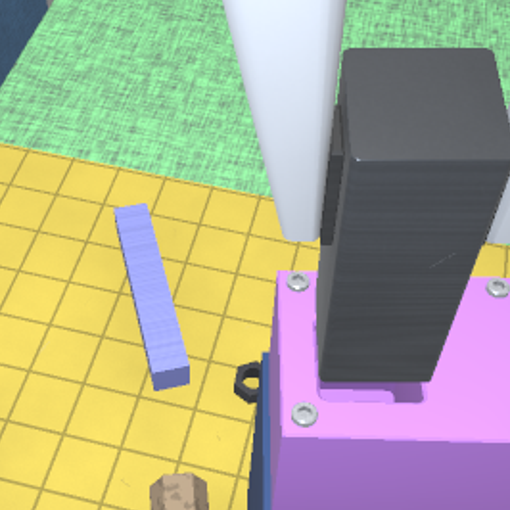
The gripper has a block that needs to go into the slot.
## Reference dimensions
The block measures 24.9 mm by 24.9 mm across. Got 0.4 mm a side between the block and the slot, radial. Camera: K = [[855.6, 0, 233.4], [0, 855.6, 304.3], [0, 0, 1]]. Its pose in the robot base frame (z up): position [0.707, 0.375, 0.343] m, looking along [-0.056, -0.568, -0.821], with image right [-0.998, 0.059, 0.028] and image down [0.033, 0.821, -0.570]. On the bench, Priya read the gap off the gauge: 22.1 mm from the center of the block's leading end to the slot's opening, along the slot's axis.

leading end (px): [371, 334]
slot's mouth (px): [368, 358]
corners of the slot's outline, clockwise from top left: [315, 319], [412, 322], [425, 401], [320, 398]
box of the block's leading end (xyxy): [314, 288, 432, 383]
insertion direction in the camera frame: [-0.03, 0.67, 0.74]
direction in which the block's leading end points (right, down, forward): [0.02, 0.54, 0.84]
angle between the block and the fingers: 2°
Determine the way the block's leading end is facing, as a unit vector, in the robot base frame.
[-0.05, -0.03, -1.00]
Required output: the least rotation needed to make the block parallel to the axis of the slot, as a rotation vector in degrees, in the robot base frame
[9, -3, 0]
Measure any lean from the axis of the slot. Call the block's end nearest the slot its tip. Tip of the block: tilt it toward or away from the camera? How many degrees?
Toward, 10°
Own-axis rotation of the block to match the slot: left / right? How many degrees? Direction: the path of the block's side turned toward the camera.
0°
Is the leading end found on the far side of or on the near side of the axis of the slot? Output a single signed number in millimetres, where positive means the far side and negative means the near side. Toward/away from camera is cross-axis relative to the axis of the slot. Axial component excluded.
-11.2
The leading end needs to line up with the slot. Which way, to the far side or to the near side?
far side
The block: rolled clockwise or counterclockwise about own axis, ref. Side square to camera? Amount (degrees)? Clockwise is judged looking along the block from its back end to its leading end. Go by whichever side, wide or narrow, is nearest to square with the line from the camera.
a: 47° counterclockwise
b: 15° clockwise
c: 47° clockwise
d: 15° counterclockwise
d
